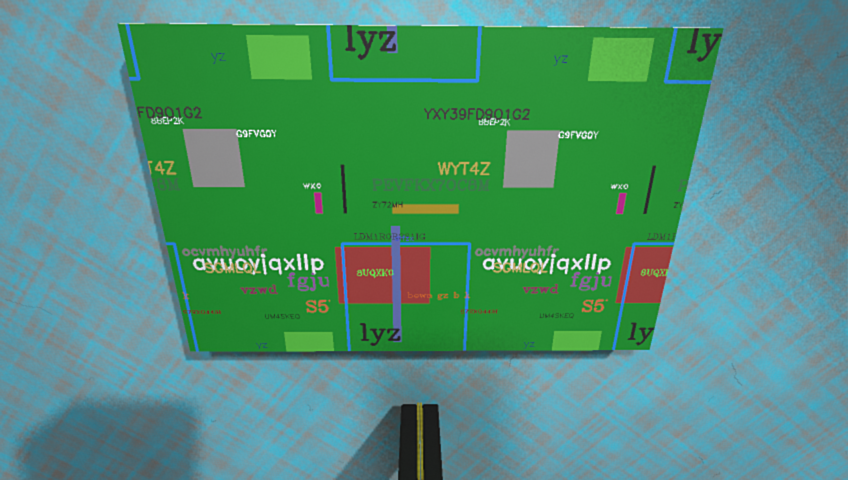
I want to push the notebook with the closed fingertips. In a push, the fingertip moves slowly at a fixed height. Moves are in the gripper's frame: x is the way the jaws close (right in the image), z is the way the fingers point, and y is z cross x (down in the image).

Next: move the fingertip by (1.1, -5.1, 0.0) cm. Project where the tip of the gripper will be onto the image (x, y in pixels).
(456, 275)

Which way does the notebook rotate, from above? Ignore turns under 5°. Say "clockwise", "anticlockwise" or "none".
anticlockwise
